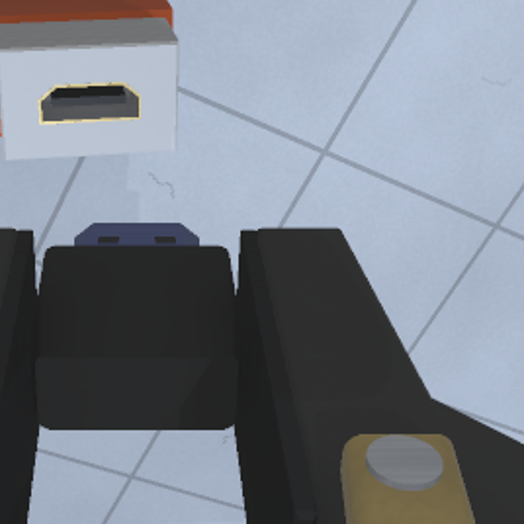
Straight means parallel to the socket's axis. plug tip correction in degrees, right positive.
-8
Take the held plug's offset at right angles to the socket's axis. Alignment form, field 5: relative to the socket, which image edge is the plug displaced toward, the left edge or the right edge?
Right edge
